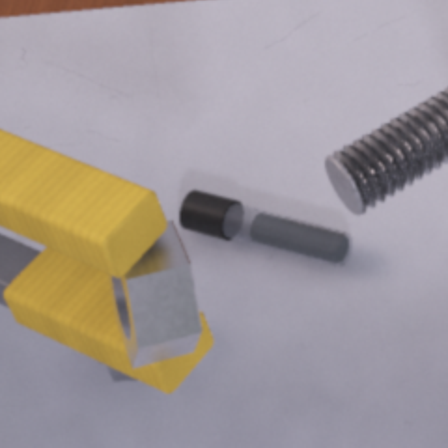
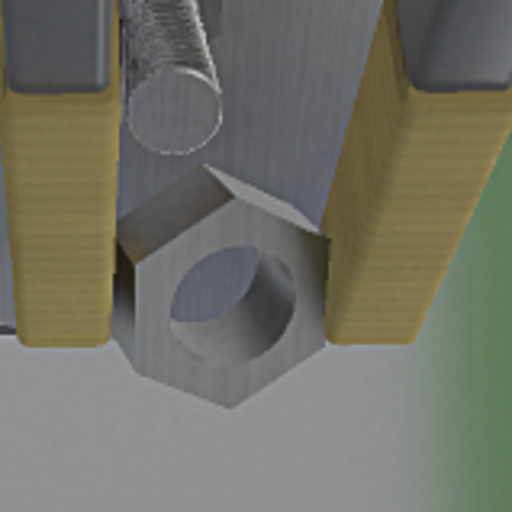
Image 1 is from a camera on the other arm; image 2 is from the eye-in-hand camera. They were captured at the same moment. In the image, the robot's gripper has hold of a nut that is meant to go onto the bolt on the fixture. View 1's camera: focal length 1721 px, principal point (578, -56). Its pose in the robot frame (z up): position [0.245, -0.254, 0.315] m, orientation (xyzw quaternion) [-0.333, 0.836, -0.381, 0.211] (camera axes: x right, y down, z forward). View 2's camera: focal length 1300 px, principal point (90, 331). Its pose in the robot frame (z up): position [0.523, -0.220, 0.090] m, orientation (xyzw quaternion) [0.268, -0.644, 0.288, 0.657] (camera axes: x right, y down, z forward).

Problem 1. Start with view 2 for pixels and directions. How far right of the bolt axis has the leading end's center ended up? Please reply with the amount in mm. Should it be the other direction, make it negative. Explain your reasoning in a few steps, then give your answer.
Leading end at (199, 266), bolt at (175, 113)
Gap along the axis ≈ 30.7 mm
Pushed straight on, it lands at (173, 123)
Its miss has a component of 3.4 px left
Scale that way ≈ 8.39 px/mm
Offset = 3.4 / 8.39 = 0.4 mm
Answer: -0.4
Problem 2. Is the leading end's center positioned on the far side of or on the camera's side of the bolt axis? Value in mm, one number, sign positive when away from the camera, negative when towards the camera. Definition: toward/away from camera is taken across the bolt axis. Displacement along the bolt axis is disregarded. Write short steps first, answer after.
View 2: leading end at (199, 266), bolt at (175, 113)
View 1: leading end at (184, 285), bolt at (341, 186)
Let g be the gap along the axis, d the offset away from view 2's camera, and s the offset to the right in view 2
s ≈ -0.4 mm
In view 2 it looks 15.5 mm out along the axis: 0.47 g + 0.88 d = 15.5
In view 1 it looks 29.6 mm out along the axis: 0.97 g - 0.2 d - 0.14 s = 29.6
Solving: g = 30.7 mm, d = 1.2 mm
Answer: 1.2
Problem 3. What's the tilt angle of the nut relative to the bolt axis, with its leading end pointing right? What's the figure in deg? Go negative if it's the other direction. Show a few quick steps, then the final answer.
Leading end at (199, 266)
10 mm back along its center line: (232, 306)
If it were straight, that would be at (209, 325)
The difference has a component of 26.0 px right
At about 10.62 px/mm, that's 26.0 / 10.62 = 2.4 mm
Its back end leans asin(2.4 / 10) = 14° that way, so its leading end points left
Answer: -14
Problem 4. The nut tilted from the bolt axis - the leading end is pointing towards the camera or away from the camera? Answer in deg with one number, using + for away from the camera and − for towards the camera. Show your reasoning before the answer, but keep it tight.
Leading end at (199, 266)
10 mm back along its center line: (232, 306)
If it were straight, that would be at (209, 325)
The difference has a component of 11.7 px towards the camera
At about 8.44 px/mm, that's 11.7 / 8.44 = 1.4 mm
Its back end leans asin(1.4 / 10) = 8° that way, so its leading end points away from the camera
Answer: 8
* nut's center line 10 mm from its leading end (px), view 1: (122, 301)
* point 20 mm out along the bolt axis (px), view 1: (238, 246)
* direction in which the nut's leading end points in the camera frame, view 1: [0.90, -0.17, 0.41]
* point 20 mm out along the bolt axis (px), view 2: (191, 200)
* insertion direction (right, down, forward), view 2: [-0.03, -0.60, 0.80]
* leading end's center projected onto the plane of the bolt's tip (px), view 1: (345, 191)
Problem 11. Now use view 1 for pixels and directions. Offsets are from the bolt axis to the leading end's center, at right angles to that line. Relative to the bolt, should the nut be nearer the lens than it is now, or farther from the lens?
Farther
